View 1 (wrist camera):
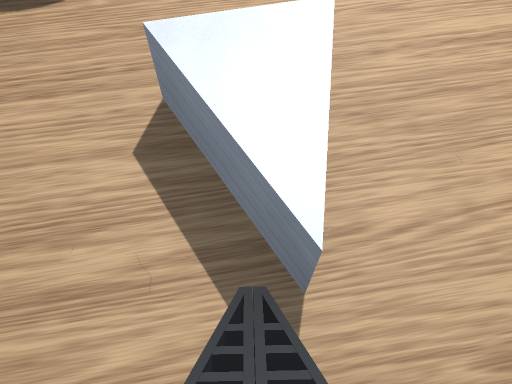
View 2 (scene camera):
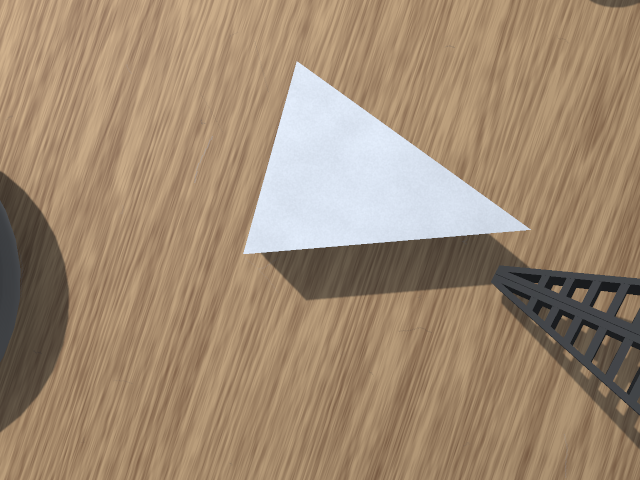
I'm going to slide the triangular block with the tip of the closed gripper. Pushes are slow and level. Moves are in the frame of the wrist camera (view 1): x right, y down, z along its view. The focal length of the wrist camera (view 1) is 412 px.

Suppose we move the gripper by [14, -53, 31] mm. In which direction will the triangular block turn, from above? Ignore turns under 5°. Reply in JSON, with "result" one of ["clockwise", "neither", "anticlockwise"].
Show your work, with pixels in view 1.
The push goes from [252, 309] to [289, 148].
In view 1, it goes mostly up.
The center of mass is at [260, 110]. Projected to the push's height, it's at [260, 120].
The push's line passes right of the center of mass.
Pushing up, right of the center of mass, turns it counterclockwise.
Answer: {"result": "anticlockwise"}

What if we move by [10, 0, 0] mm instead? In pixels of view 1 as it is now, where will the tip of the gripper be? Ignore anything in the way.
[285, 309]

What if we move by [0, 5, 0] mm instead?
[252, 326]
